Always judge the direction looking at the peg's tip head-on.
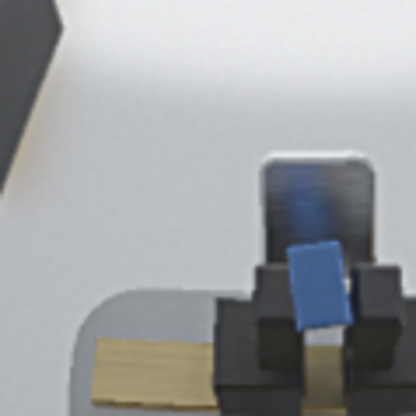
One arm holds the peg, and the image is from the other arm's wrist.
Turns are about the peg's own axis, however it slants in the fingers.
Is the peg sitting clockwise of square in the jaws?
No
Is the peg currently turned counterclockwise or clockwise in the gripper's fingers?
Counterclockwise
